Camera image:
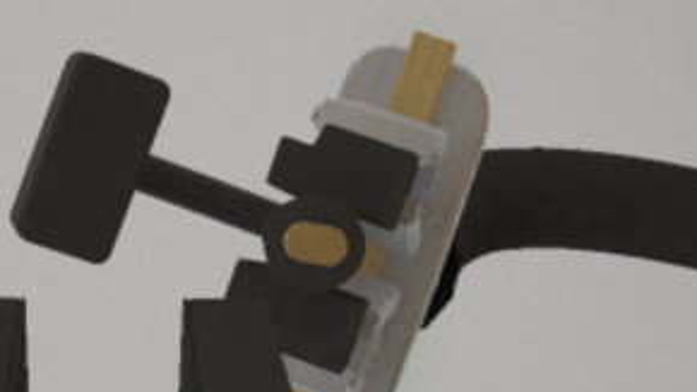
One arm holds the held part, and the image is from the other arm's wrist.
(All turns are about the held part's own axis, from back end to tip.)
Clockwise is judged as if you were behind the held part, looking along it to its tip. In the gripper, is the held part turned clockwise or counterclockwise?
clockwise
